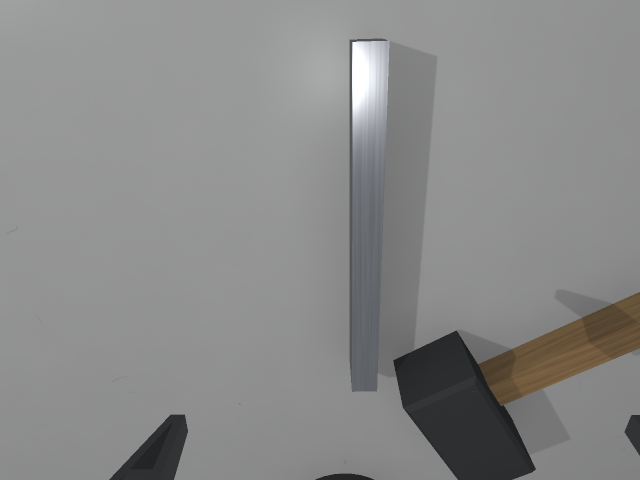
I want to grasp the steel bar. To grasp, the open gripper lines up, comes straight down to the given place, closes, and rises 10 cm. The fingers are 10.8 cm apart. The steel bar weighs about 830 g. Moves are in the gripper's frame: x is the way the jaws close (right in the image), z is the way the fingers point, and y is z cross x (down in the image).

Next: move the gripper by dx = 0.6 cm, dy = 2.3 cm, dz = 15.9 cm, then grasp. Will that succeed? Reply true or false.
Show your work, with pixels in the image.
Open fingertips: [277, 232] and [461, 231]
Their height above the table: 1.6 cm
Way in: clear.
The fingers overlap it by 1.3 cm from their tips.
Width at the pads: 1.6 cm
Once gripped, the pads press on it head-on.
Weight: about 830 g
Center of mass: [365, 238], 0.5 cm horizontally from the middle of where it's gripped
The pads can hold that.
Answer: true
